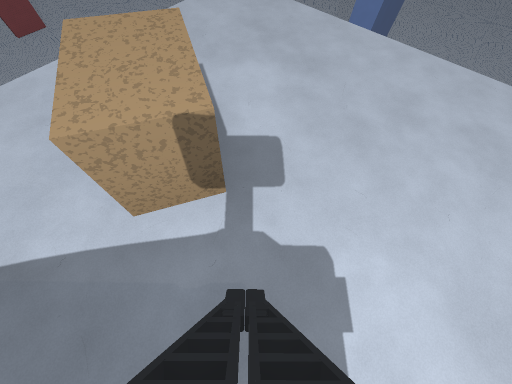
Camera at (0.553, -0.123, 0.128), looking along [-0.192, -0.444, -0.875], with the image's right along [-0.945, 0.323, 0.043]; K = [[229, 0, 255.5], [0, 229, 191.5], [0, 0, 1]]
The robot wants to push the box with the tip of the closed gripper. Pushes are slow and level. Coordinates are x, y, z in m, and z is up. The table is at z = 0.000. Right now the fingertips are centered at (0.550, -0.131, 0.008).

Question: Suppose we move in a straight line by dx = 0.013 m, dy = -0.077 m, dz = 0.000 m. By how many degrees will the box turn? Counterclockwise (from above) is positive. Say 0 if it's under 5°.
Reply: 0
